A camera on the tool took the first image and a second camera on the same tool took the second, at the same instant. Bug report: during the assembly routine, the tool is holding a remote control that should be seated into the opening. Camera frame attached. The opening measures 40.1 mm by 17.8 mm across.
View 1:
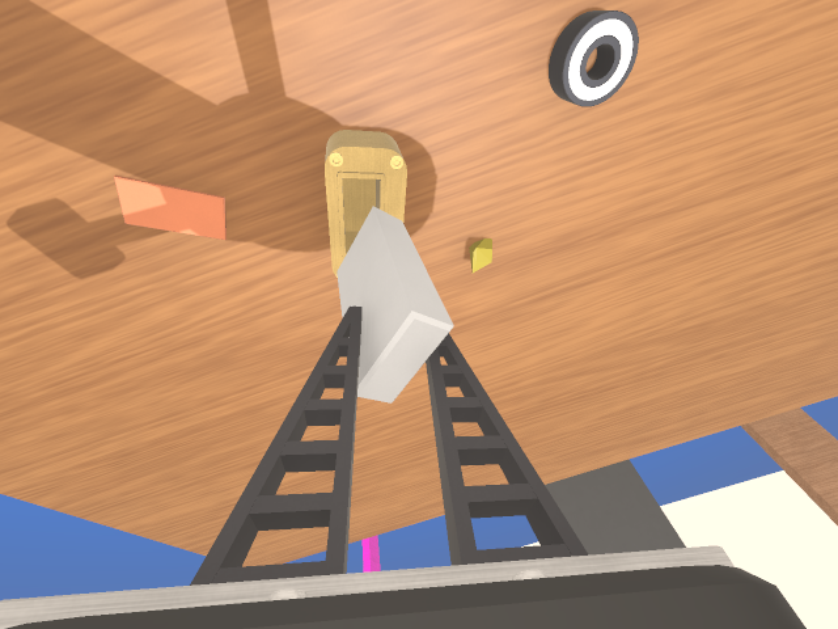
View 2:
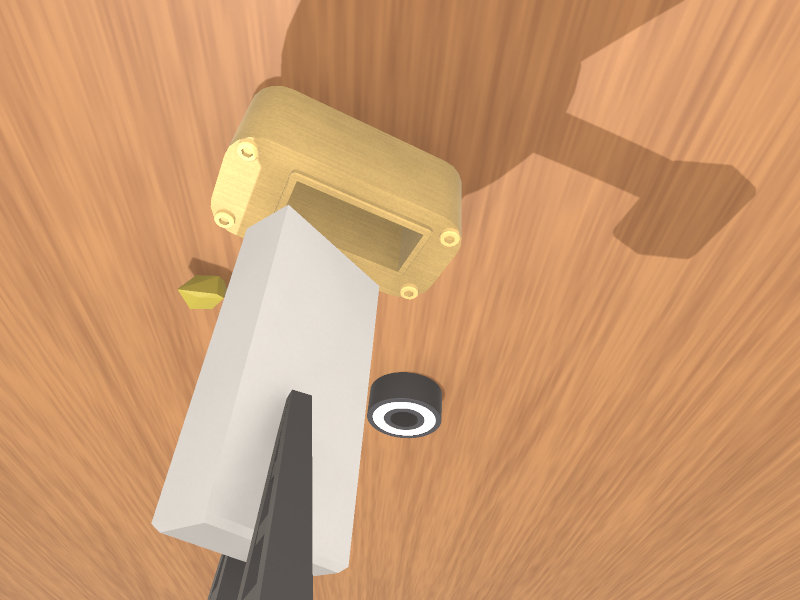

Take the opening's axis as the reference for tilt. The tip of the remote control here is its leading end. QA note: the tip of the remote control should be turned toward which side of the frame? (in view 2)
Right
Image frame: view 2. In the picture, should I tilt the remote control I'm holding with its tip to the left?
No
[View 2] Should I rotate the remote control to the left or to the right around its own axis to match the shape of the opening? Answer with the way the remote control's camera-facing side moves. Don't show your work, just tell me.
left
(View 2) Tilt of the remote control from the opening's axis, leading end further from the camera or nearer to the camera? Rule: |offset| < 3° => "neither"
nearer
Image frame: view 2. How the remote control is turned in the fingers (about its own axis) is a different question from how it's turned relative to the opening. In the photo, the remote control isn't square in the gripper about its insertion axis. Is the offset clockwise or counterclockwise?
Clockwise
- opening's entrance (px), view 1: (362, 219)
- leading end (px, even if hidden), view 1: (368, 245)
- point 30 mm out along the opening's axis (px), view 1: (365, 249)
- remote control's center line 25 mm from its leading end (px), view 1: (375, 272)
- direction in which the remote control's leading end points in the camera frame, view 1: [-0.24, -0.62, 0.75]
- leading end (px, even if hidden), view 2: (316, 255)
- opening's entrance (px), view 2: (350, 229)
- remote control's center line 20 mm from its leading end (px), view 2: (305, 310)
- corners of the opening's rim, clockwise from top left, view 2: (296, 180), (423, 235), (397, 272), (278, 224)
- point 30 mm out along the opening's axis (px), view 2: (336, 302)
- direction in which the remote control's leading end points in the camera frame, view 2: [0.06, -0.78, 0.62]
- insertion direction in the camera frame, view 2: [0.07, -0.73, 0.68]
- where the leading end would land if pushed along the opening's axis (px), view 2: (324, 225)
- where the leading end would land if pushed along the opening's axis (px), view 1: (366, 232)
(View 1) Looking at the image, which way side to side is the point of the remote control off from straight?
Left
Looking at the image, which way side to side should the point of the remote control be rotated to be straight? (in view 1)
Right
